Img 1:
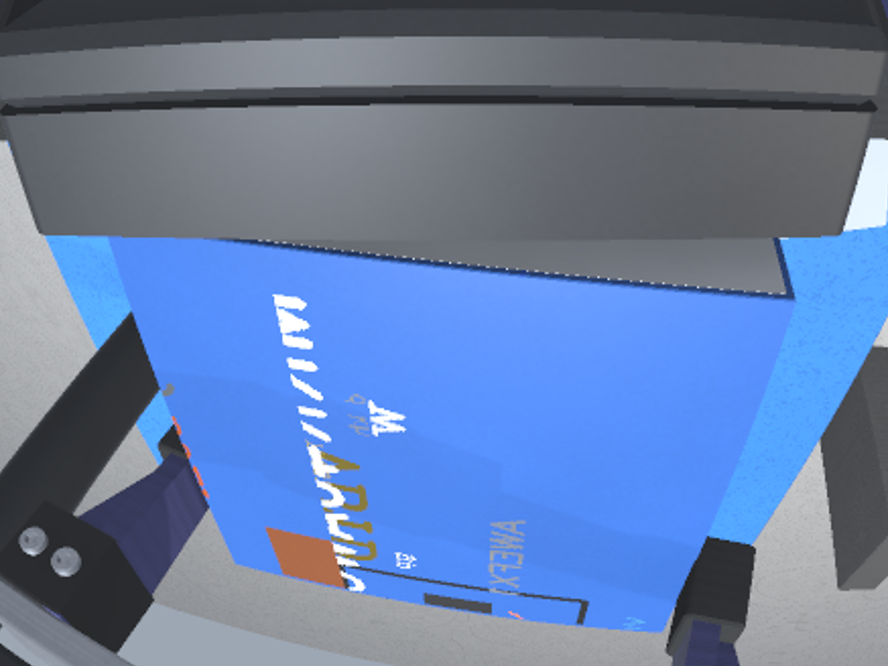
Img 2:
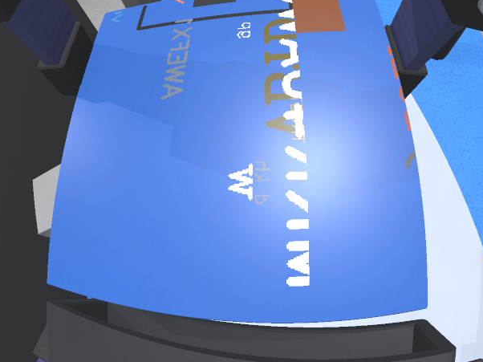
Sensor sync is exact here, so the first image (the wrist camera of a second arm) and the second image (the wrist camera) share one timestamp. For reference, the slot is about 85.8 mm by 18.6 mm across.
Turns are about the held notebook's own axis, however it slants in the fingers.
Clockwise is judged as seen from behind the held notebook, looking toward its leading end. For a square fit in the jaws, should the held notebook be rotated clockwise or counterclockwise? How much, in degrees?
10° counterclockwise
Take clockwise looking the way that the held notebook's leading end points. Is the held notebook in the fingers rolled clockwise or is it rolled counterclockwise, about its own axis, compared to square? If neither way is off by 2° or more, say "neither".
clockwise
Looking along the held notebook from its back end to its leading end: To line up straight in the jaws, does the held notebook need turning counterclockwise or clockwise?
counterclockwise
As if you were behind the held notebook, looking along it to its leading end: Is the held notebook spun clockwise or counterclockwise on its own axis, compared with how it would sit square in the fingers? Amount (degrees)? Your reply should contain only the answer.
10° clockwise
